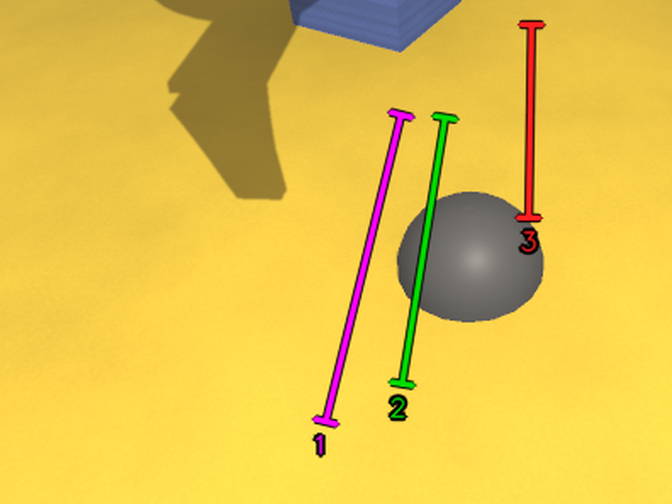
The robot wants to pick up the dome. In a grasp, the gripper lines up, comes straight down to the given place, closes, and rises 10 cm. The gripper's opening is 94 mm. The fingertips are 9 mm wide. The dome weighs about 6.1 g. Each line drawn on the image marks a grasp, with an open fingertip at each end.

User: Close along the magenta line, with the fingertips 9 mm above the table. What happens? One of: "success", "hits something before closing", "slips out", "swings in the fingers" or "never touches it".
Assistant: never touches it
